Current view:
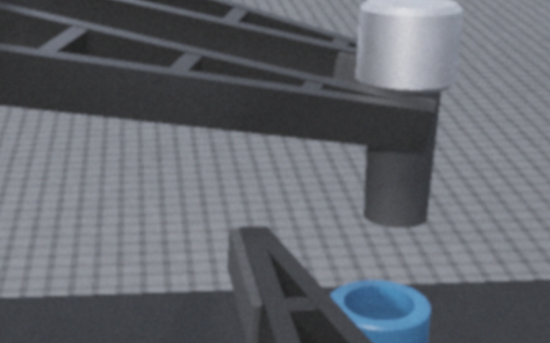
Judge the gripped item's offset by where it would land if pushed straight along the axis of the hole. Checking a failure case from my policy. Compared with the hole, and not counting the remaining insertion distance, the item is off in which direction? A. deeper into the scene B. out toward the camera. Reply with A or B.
A
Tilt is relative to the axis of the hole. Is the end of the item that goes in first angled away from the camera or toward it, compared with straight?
toward
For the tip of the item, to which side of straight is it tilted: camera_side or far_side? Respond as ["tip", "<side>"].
["tip", "camera_side"]
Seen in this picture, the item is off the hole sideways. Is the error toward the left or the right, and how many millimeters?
Toward the right, 1.8 mm
